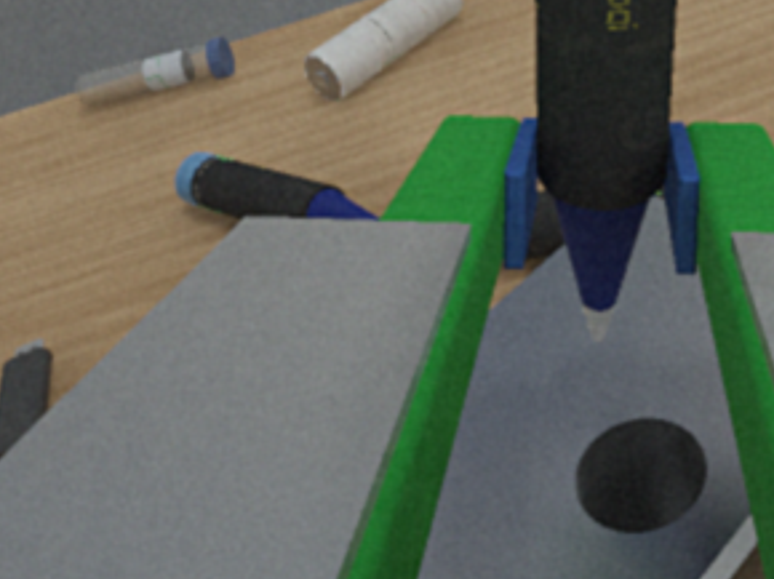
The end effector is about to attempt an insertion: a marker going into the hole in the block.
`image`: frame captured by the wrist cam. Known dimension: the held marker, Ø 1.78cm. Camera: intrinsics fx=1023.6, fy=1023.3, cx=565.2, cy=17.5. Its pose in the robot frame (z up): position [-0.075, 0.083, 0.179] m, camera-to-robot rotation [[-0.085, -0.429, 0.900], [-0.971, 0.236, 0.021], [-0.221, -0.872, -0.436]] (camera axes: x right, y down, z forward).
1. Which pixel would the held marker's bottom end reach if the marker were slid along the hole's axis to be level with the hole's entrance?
(610, 383)

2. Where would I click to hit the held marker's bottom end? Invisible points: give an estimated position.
(597, 337)

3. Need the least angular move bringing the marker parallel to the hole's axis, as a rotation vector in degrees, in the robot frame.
[-13, 2, 0]

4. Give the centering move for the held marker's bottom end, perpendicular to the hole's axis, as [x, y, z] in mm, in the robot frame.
[-17.2, -2.0, 0.0]

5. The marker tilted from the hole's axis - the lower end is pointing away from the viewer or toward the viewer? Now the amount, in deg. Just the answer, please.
Away, 4°

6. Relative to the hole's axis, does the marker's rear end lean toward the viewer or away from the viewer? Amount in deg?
Toward, 4°

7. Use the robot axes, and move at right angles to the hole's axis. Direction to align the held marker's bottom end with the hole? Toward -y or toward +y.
-y

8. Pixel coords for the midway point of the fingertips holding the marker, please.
(602, 160)

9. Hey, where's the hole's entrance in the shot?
(640, 472)

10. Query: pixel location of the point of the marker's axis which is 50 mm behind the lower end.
(604, 49)

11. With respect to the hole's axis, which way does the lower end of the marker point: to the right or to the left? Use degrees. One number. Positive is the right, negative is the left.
-13

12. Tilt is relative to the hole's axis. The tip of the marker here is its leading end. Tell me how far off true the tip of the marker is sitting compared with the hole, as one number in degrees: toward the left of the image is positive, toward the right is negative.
13°

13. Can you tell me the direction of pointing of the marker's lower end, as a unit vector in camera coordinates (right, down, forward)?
[0.00, 0.88, 0.47]

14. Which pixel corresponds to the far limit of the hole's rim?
(625, 421)

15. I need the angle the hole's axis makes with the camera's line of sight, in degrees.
40°

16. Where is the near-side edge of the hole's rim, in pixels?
(656, 530)

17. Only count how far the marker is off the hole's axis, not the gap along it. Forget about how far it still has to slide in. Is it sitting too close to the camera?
No

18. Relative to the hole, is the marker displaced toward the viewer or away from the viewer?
Away from the viewer
